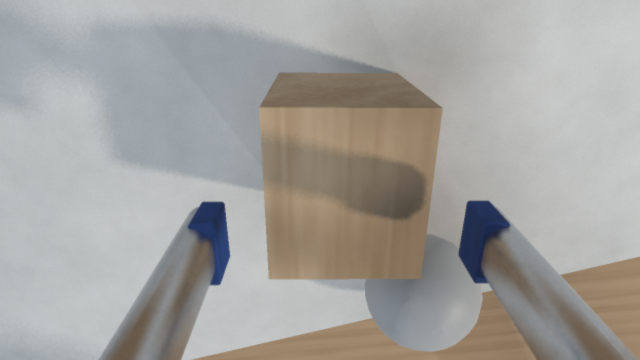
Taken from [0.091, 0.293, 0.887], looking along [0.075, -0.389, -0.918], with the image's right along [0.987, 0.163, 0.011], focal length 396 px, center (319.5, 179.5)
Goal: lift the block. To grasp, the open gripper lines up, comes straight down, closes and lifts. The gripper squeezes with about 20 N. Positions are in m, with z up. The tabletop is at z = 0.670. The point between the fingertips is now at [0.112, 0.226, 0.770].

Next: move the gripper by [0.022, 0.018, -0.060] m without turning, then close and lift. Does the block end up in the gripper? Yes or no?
No
